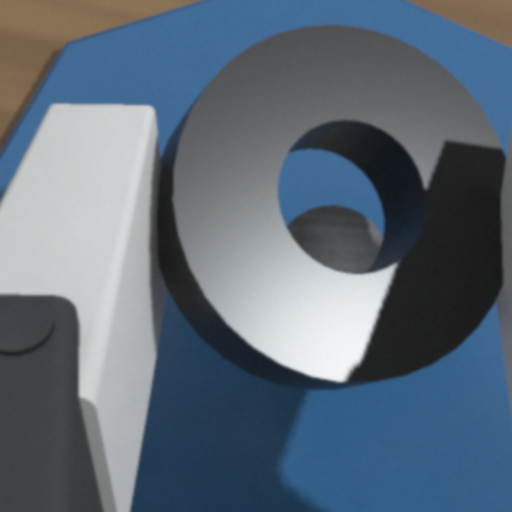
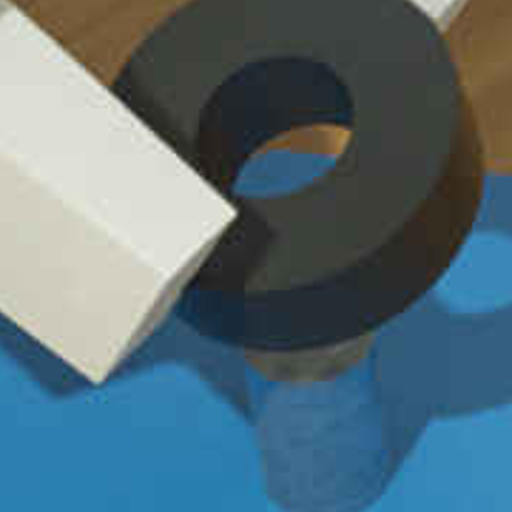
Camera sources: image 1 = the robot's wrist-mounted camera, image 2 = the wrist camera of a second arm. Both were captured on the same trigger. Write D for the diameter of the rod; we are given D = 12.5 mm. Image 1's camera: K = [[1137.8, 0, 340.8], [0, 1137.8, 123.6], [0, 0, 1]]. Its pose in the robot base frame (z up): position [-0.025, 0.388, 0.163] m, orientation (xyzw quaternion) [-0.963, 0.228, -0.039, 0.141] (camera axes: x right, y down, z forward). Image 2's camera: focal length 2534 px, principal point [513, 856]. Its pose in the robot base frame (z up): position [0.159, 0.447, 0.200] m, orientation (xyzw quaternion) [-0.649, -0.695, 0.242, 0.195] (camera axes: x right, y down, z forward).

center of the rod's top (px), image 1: [331, 261]
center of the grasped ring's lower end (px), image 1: [316, 219]
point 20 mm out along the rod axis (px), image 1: [332, 223]
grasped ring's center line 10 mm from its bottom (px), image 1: [353, 195]
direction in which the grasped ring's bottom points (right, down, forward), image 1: [-0.34, 0.28, 0.90]
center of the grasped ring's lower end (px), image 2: [307, 192]
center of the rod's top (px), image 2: [306, 337]
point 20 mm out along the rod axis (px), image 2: [281, 161]
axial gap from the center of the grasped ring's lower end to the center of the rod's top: 16 mm
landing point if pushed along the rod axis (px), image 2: [326, 332]
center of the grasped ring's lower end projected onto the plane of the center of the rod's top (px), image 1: [318, 250]
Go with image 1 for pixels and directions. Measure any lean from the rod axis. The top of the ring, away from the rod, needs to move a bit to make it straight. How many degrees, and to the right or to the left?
19° to the left
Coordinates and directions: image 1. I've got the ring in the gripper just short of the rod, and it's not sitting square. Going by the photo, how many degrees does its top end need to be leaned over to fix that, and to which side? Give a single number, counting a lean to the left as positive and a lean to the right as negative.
19°
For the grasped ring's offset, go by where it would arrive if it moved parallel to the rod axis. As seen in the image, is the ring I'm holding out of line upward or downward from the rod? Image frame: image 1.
upward
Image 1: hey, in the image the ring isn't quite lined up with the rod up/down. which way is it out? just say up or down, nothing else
up
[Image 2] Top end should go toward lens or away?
away
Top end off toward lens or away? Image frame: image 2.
toward
